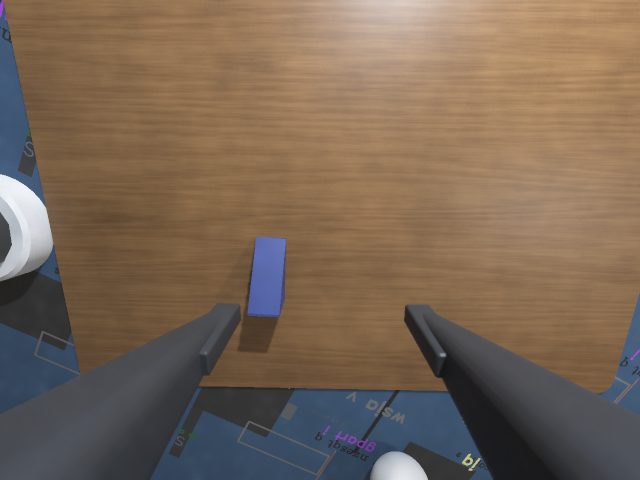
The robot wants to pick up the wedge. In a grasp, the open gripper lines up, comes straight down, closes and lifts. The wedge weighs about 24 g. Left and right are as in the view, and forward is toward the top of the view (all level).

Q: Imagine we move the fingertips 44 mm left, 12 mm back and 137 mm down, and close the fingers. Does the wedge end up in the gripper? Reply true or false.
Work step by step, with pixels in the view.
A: Open fingertips: (237, 248) and (306, 248)
Their height above the table: 3 mm
Way in: clear.
The fingers overlap it by 6 mm from their tips.
Width at the pads: 24 mm
Once gripped, the pads press on it head-on.
Weight: about 24 g
Center of mass: (268, 282), 27 mm horizontally from the middle of where it's gripped
The pads can hold that.
Answer: true

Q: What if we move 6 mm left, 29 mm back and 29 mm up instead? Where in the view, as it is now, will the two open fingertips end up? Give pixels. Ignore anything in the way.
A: (198, 451) and (405, 454)

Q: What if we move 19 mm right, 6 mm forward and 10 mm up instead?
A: (287, 309) and (471, 310)
